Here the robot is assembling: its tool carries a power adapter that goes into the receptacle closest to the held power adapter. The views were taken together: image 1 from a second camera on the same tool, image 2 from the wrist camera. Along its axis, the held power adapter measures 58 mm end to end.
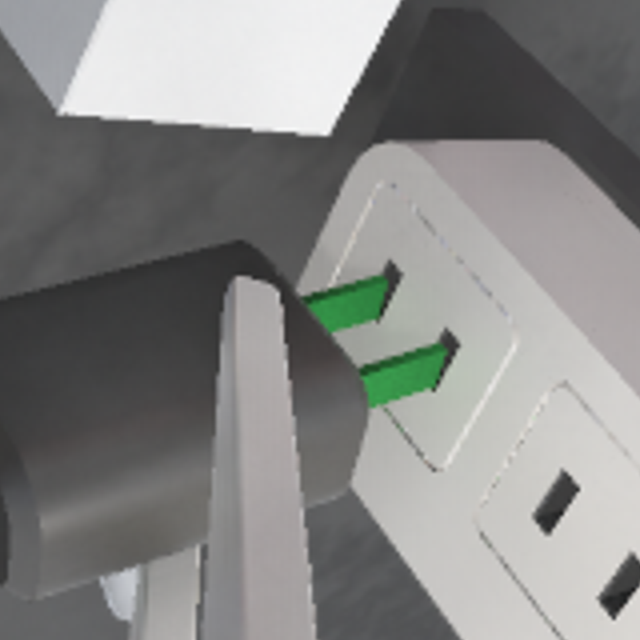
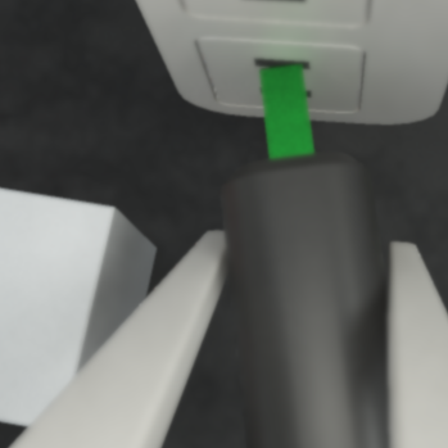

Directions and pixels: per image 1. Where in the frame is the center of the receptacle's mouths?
[411, 325]

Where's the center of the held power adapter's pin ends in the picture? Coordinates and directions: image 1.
[410, 329]

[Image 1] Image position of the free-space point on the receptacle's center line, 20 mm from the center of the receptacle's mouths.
[279, 340]

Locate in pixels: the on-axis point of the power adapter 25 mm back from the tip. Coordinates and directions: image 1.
[231, 383]

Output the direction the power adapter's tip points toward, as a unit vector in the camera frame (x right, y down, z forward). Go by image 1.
[0.86, -0.22, 0.45]

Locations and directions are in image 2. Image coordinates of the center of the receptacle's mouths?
[284, 78]

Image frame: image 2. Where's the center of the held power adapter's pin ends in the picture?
[283, 81]

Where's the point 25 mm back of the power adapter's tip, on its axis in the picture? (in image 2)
[304, 241]

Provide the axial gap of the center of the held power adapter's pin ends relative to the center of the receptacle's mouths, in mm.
0.7

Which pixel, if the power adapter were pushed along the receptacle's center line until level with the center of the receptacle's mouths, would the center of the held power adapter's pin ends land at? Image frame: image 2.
[284, 77]

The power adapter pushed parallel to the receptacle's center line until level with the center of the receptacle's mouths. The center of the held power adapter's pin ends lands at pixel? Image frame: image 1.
[414, 329]

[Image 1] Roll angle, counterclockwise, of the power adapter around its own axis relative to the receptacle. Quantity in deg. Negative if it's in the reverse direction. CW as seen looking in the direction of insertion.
1

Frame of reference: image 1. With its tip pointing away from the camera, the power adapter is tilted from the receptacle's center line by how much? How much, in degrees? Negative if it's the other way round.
-8
